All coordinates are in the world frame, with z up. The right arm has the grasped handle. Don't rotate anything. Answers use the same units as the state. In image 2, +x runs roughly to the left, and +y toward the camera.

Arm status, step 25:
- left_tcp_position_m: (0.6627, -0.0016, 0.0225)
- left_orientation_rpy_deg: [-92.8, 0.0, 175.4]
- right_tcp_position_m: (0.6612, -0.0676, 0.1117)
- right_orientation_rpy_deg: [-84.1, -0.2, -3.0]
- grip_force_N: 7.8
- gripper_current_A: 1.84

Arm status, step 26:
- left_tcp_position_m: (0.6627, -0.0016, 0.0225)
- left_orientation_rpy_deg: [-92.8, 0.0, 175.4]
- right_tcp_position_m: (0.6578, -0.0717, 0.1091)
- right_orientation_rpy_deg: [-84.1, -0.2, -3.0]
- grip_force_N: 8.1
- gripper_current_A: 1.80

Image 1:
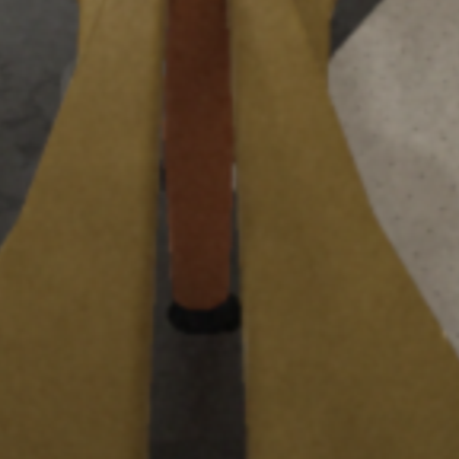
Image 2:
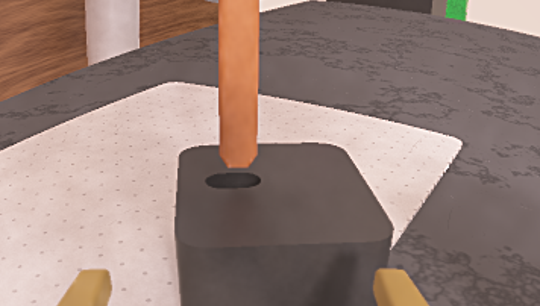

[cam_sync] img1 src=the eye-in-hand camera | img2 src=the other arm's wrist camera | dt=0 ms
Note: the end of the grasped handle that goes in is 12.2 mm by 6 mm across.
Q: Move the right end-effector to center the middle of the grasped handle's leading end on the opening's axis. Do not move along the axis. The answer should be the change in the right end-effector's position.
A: (0.0017, 0.0005, 0.0000)
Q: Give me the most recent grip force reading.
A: 8.1 N
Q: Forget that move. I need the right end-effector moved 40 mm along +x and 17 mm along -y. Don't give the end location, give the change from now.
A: (0.0400, -0.0170, 0.0000)
